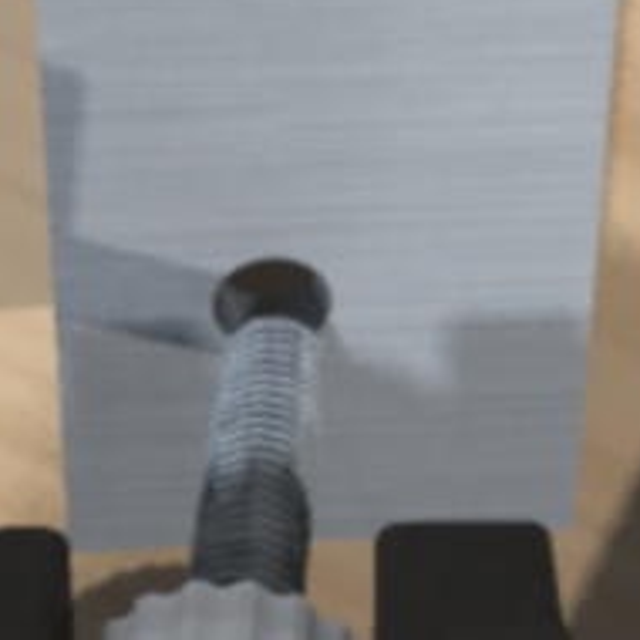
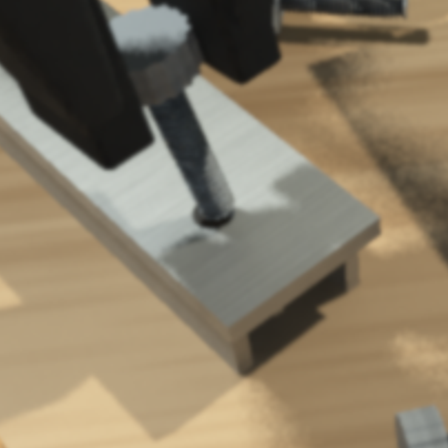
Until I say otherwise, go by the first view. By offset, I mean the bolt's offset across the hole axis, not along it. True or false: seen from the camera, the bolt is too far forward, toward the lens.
False

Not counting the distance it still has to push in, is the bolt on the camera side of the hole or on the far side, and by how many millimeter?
On the far side, 2 mm.

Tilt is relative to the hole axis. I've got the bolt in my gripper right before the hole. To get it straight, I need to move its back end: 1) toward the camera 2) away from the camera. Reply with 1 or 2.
2

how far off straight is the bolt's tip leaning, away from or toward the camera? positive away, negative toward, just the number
+9°

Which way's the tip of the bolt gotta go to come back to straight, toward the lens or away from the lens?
Toward

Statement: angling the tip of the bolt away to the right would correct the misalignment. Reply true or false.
false
